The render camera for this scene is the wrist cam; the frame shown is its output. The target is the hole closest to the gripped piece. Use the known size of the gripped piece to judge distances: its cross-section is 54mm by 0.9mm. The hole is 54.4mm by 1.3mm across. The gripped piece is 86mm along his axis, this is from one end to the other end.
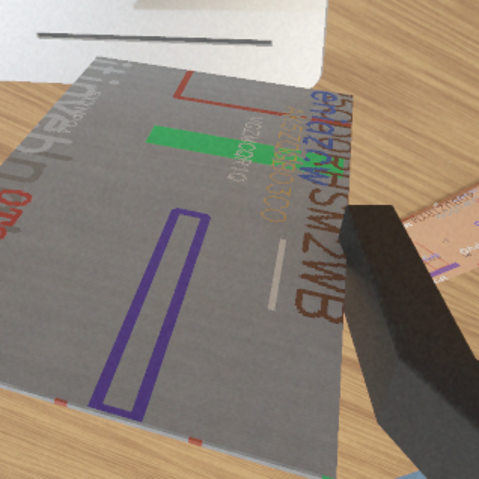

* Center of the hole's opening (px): [149, 39]
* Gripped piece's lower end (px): [219, 76]
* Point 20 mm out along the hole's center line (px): [134, 100]
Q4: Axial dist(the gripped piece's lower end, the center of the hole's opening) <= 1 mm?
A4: No
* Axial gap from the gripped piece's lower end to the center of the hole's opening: 13 mm
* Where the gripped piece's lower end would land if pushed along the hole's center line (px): [224, 36]
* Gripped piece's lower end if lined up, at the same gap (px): [140, 77]
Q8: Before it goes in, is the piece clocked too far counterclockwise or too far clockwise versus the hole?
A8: clockwise
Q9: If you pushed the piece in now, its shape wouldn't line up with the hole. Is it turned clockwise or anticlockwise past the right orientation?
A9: It's turned clockwise past it.
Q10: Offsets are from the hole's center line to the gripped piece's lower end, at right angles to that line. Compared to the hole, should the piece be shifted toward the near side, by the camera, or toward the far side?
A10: Toward the far side, 5 mm.
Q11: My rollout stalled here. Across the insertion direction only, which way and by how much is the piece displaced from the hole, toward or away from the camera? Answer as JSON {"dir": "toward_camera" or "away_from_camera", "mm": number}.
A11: {"dir": "toward_camera", "mm": 5}
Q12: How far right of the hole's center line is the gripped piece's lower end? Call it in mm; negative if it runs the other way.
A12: 16
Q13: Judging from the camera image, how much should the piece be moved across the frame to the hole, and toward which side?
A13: 16 mm toward the left
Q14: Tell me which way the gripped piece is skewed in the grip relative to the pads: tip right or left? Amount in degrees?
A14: Right, 17°
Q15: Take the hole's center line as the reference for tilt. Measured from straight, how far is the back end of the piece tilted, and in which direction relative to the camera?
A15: 18°, toward the camera
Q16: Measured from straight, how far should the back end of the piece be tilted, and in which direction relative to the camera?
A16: 18°, away from the camera
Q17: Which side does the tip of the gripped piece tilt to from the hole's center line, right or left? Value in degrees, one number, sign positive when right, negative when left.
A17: 9
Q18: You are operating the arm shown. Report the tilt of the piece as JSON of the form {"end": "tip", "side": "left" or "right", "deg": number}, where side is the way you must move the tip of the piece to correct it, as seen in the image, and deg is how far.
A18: {"end": "tip", "side": "left", "deg": 9}
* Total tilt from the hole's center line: 19°
